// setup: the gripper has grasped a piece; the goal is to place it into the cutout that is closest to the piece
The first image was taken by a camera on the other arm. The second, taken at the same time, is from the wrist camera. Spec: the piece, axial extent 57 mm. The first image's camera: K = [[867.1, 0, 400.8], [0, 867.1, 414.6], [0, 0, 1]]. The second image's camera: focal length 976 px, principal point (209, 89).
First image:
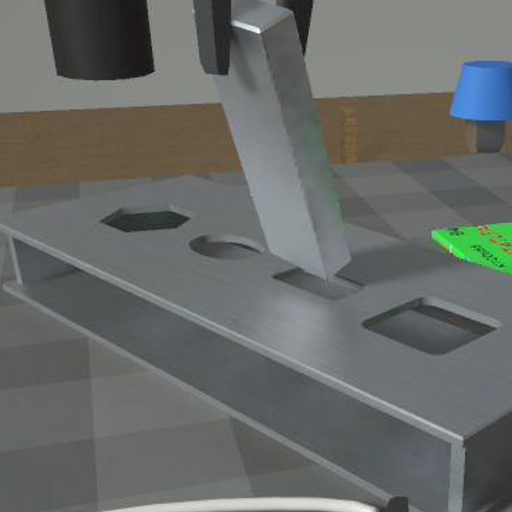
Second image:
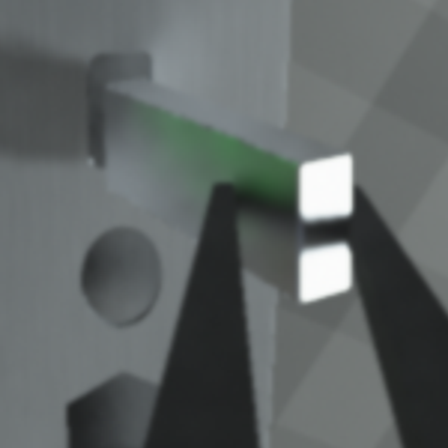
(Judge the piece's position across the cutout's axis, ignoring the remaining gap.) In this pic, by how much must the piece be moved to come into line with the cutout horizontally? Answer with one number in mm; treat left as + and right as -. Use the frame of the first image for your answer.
-2 mm

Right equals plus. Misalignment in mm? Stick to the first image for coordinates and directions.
-2 mm

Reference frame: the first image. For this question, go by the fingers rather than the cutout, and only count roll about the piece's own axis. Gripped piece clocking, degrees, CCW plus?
+3°

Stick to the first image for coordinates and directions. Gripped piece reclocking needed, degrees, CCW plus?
-3°

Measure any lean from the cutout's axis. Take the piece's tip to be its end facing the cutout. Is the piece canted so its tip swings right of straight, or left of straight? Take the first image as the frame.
Right

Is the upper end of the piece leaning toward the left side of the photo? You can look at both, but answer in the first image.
Yes

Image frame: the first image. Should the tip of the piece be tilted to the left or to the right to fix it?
The tip should be tilted to the left.

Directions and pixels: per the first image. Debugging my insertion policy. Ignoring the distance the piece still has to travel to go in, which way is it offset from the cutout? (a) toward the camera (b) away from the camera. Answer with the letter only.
b

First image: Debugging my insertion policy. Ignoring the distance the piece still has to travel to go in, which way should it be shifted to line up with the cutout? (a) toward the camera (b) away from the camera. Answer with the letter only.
a

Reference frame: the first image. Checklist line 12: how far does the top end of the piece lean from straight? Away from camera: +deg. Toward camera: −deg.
-19°

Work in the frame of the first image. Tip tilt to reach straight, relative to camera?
19° toward the camera.
